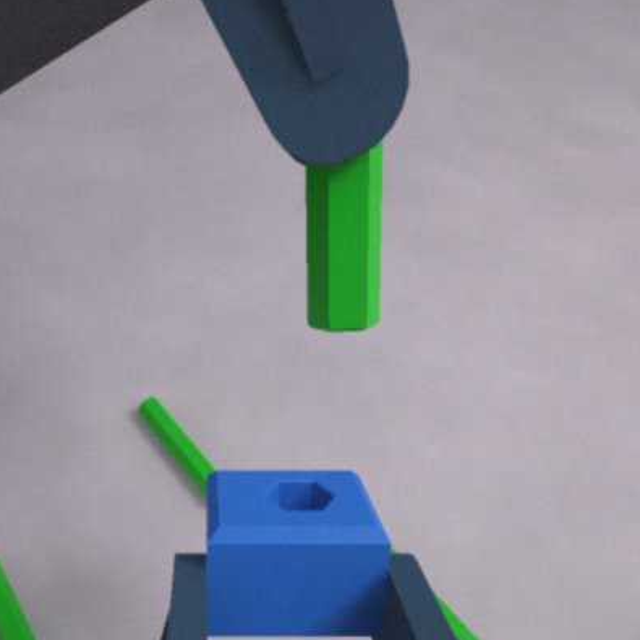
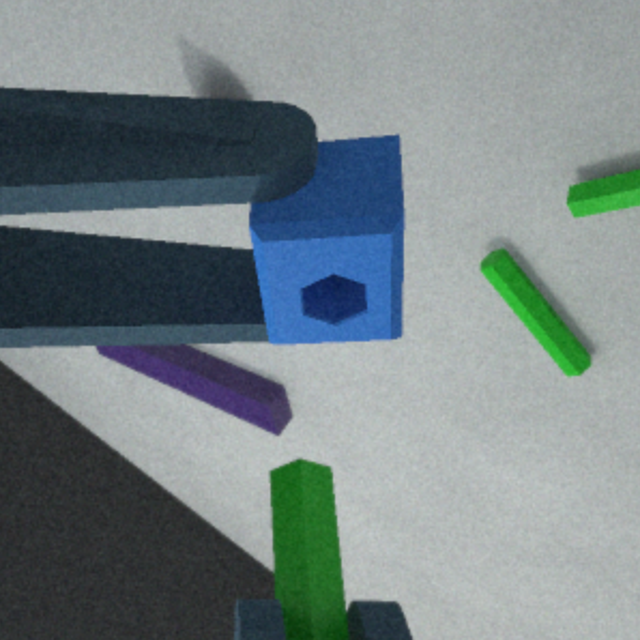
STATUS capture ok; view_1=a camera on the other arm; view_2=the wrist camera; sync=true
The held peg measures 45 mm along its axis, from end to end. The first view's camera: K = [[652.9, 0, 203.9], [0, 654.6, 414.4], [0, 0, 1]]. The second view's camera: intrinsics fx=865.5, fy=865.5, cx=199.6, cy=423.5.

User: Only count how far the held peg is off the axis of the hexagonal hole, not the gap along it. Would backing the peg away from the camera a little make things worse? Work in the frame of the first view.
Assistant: No
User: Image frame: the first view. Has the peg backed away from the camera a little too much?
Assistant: No
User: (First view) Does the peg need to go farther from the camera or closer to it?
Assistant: Farther from the camera, by 3.7 mm.
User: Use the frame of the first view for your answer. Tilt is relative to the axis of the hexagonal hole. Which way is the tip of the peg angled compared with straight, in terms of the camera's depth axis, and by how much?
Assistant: Toward the camera, 4.4°
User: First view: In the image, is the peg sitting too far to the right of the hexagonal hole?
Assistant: Yes
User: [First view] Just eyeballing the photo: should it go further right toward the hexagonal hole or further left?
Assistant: It should go further left.
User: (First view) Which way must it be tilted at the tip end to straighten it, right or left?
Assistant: left
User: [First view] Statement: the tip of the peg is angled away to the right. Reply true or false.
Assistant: true
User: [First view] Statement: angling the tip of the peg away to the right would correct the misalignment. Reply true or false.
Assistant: false
